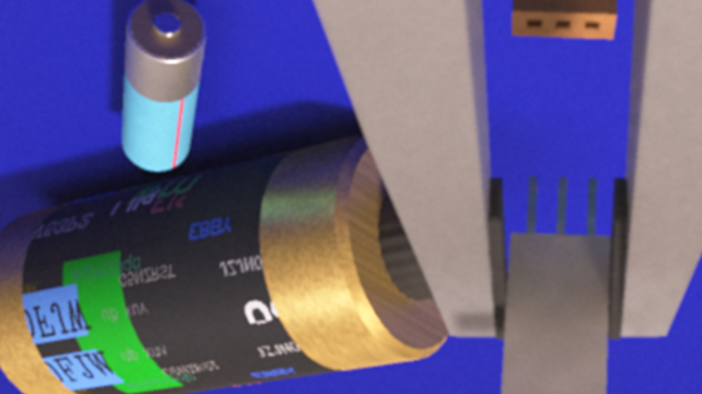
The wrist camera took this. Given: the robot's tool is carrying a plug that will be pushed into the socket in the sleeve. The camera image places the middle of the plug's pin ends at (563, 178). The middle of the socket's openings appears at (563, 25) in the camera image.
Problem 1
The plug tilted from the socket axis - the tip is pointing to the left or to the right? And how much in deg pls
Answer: 1.5° right

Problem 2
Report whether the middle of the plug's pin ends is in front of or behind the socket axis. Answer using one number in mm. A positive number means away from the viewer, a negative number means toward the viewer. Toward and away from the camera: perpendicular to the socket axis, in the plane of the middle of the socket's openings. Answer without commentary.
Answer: 0

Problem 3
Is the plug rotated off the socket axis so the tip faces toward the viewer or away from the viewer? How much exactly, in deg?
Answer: 2.9° away

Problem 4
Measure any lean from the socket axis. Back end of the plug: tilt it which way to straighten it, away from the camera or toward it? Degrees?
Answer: Away from the camera, 2.9°
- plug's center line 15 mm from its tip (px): (558, 295)
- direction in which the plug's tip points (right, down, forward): [0.04, -0.93, 0.36]
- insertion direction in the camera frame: [0.02, -0.95, 0.31]
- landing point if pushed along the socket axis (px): (565, 25)
